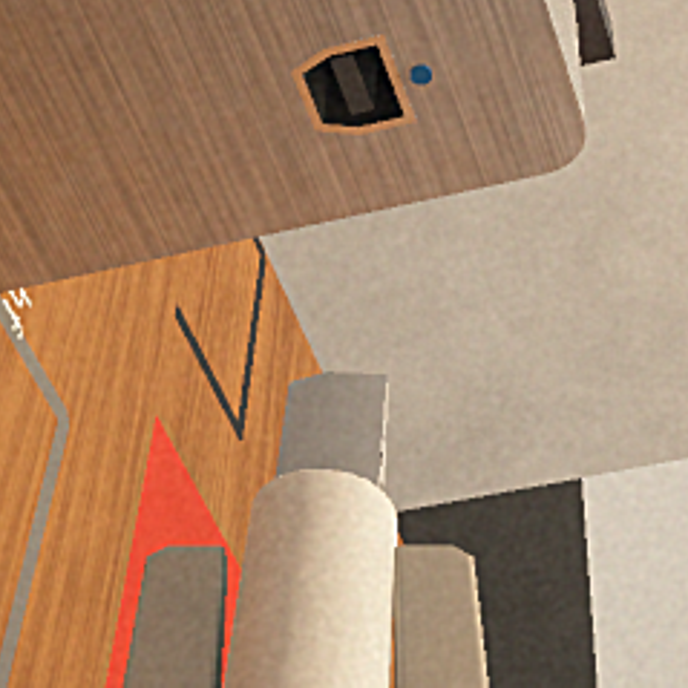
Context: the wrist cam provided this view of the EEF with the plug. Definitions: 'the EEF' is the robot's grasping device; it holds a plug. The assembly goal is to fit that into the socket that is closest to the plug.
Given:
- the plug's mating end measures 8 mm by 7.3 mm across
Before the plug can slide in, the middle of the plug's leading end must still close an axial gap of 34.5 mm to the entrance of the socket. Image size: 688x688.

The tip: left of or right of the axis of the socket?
Right

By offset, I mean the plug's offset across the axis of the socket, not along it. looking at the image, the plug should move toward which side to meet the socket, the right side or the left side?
the left side

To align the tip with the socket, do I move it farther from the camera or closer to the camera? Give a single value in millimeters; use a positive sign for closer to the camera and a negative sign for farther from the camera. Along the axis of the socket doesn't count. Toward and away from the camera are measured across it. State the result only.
+4

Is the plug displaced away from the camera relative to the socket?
Yes

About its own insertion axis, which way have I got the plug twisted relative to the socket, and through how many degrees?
Clockwise, through 18.2 degrees.

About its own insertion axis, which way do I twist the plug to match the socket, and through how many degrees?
Counterclockwise, through 18.2 degrees.

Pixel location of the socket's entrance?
[351, 89]

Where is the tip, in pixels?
[338, 409]

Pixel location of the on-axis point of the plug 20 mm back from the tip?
[314, 633]

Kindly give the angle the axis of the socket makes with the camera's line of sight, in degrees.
36.1°

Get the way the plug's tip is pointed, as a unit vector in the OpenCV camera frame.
[0.06, -0.49, 0.87]

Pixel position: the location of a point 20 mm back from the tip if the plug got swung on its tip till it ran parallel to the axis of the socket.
[317, 636]

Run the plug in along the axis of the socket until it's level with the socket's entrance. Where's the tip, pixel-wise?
[363, 130]
